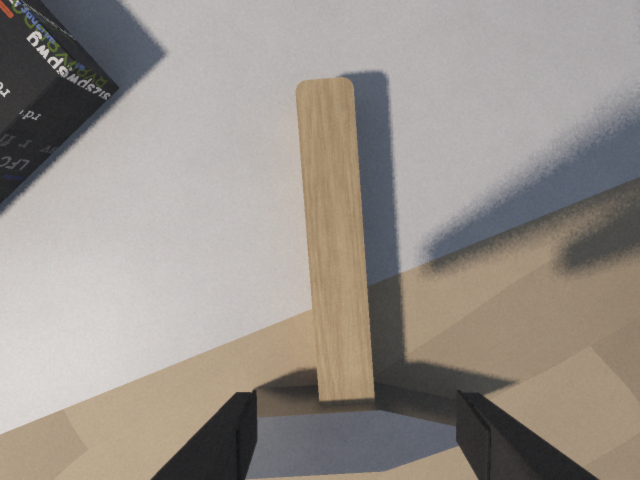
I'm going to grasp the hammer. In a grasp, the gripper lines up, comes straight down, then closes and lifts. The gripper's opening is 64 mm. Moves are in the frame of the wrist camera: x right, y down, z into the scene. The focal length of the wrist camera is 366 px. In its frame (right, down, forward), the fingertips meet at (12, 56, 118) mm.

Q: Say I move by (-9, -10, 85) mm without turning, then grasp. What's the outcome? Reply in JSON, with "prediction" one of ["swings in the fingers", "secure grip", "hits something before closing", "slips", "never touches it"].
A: {"prediction": "swings in the fingers"}
